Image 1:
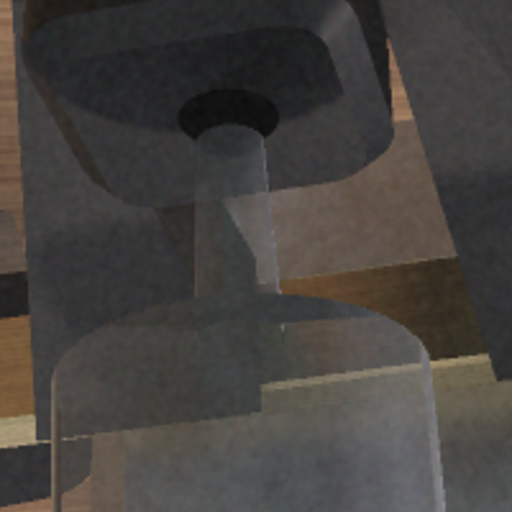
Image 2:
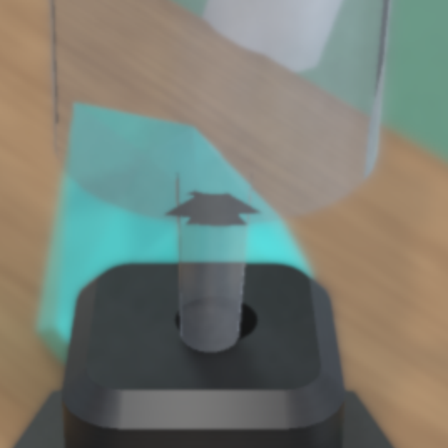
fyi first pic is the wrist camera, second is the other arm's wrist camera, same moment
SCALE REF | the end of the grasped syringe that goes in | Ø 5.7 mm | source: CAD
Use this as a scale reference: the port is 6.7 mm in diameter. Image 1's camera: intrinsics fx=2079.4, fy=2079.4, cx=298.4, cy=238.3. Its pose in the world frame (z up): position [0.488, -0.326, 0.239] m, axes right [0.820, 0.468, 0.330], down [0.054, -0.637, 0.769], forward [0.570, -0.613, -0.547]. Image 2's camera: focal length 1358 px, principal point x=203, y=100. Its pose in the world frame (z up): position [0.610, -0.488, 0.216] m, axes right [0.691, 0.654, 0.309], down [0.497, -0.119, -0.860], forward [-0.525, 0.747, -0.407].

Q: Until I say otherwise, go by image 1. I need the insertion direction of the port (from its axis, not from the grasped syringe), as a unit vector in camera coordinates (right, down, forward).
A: [-0.03, -0.85, 0.52]
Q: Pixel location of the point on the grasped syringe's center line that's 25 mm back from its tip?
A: x=247, y=490
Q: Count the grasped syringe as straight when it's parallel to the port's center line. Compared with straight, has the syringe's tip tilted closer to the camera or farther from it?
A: Closer to the camera.
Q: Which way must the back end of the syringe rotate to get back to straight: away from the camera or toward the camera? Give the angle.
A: Toward the camera, 2°
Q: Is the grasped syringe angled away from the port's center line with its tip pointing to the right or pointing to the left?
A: left
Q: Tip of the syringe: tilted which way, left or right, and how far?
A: 2° to the left
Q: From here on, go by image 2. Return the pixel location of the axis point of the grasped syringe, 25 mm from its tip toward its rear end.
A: x=218, y=48
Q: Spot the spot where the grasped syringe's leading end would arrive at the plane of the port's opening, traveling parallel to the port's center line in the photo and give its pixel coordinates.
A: x=209, y=336
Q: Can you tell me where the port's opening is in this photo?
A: x=216, y=319
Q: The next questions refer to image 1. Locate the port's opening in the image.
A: x=228, y=118
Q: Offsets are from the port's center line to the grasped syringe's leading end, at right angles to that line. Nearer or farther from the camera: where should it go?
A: nearer
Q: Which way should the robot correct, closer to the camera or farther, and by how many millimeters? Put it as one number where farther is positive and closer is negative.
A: -2.5 mm
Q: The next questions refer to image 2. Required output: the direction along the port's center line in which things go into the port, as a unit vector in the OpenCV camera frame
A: [0.00, 0.91, 0.42]
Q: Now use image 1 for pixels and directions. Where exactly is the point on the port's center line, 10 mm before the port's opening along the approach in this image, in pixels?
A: x=230, y=248
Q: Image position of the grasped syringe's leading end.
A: x=229, y=142
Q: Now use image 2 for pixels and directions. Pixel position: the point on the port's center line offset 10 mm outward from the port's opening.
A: x=216, y=211
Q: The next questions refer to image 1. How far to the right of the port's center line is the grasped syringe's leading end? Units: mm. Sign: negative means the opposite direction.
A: 0.0
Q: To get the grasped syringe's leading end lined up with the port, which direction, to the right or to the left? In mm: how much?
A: 0.0 mm
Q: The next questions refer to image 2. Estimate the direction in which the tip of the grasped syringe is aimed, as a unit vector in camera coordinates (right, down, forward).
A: [-0.02, 0.89, 0.46]
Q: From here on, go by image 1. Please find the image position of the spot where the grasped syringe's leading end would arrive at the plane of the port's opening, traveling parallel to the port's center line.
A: x=229, y=139
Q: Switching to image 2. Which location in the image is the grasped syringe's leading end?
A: x=209, y=333
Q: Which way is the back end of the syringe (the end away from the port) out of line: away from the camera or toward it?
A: Toward it
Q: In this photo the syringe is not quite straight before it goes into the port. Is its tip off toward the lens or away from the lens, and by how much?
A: Away from the lens, 3°
